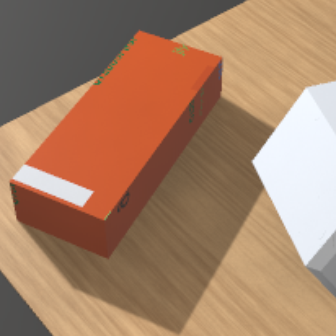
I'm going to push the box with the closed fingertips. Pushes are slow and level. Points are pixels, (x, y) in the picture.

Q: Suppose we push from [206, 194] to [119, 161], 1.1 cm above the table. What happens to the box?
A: It slides, and turns clockwise by about 25° (seen from above).
